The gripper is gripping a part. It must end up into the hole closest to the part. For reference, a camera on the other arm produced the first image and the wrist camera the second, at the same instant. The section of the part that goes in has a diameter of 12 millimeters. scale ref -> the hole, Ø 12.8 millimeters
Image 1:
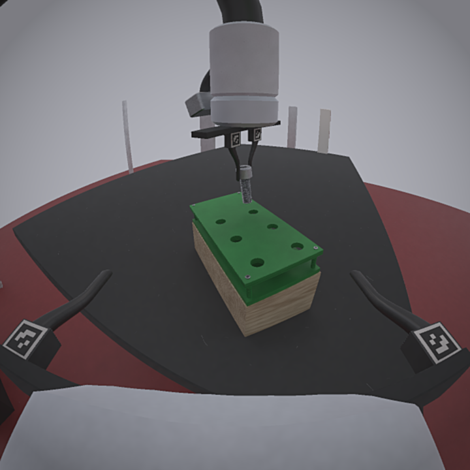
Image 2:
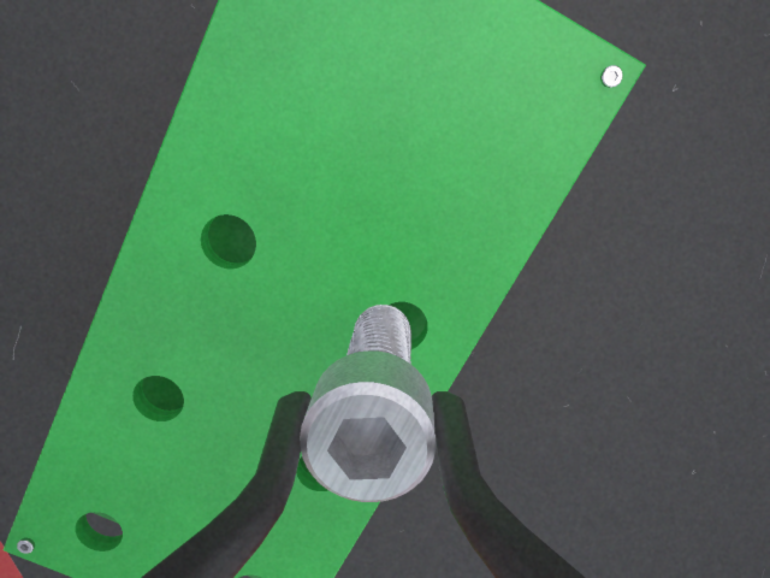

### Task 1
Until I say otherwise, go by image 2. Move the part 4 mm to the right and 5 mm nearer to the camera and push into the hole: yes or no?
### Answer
No. That move goes the wrong way. Tilt the part's rear end 2° to the right, pivoting on its tip. Shift the part 4 mm to the right and 5 mm further from the camera. Then guide it straight in.
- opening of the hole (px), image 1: (253, 211)
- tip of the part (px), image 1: (247, 201)
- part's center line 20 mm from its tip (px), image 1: (245, 187)
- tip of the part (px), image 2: (382, 329)
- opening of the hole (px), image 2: (401, 327)
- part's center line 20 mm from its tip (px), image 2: (377, 369)
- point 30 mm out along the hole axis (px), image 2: (405, 382)
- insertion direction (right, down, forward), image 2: [0.00, -0.29, 0.96]
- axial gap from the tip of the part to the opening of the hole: 15 mm
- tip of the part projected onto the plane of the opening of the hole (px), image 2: (383, 307)
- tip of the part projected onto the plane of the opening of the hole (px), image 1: (248, 212)
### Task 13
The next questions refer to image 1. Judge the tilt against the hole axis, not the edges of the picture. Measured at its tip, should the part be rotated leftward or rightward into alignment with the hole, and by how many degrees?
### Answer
Leftward, 2°
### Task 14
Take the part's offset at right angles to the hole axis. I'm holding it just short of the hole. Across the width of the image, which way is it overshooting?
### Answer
To the left.
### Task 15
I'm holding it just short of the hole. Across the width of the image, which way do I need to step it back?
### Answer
To the right.
